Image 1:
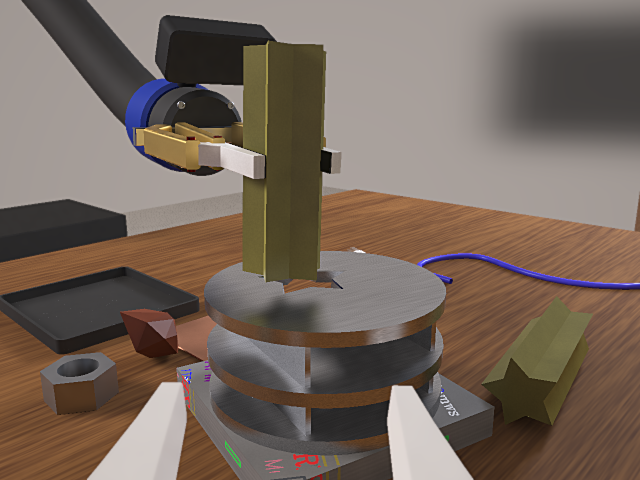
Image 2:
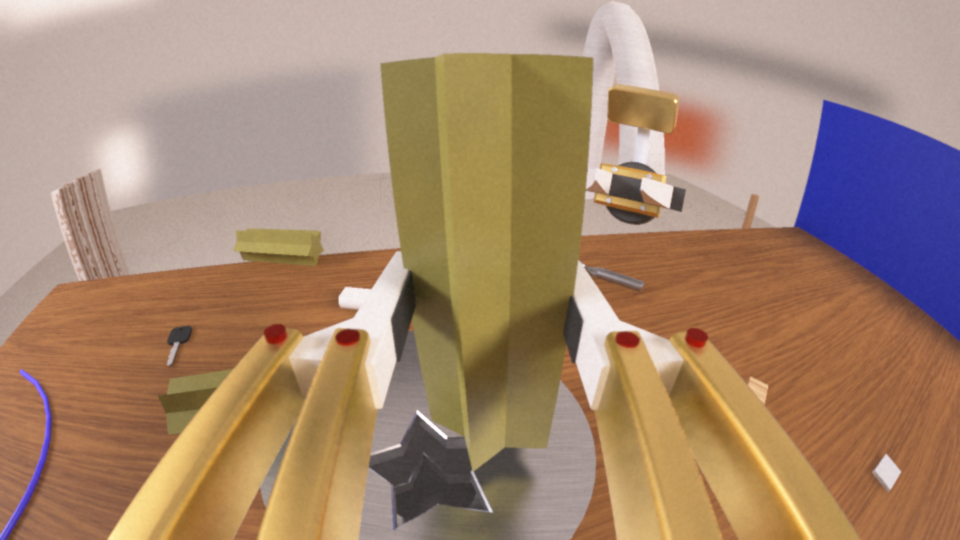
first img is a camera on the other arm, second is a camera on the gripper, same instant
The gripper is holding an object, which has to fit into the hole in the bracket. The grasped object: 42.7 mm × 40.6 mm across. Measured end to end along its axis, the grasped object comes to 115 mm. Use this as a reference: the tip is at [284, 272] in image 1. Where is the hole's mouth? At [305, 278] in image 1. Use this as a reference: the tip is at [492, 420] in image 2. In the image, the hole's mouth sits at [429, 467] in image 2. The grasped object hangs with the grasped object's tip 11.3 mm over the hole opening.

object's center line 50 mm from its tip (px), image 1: [285, 178]
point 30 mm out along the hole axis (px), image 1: [305, 227]
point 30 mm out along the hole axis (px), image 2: [423, 418]
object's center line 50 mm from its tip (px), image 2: [492, 313]
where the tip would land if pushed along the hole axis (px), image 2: [491, 437]
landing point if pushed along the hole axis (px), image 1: [284, 292]
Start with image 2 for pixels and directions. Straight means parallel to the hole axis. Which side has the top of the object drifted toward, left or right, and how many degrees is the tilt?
Left, 3.9°
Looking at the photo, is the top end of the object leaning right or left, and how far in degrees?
Left, 3.9°
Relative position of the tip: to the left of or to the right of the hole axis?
right
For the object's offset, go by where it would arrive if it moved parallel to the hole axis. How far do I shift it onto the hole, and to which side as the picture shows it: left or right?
22.7 mm to the left
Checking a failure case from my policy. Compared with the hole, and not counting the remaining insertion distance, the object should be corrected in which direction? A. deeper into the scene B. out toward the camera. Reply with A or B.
B
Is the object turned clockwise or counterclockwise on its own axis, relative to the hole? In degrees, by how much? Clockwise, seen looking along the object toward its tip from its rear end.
counterclockwise, 1.8°
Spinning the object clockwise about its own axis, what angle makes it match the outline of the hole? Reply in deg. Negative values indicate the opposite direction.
1.8
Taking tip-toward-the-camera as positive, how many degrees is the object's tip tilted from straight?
-2.4 degrees
